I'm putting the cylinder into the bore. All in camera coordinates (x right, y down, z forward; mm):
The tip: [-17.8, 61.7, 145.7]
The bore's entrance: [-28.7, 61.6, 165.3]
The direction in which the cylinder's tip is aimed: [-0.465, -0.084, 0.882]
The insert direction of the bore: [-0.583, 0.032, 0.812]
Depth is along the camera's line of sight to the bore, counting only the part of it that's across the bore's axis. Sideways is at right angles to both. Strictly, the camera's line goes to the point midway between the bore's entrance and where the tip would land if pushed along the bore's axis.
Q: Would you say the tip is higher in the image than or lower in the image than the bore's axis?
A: Lower
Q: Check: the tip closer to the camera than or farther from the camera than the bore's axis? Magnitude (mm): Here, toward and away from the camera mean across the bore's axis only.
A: 1.5 mm closer
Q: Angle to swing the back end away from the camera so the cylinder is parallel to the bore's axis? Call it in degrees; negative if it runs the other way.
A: 2
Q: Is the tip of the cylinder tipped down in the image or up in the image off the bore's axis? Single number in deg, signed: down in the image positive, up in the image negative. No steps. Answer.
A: -10
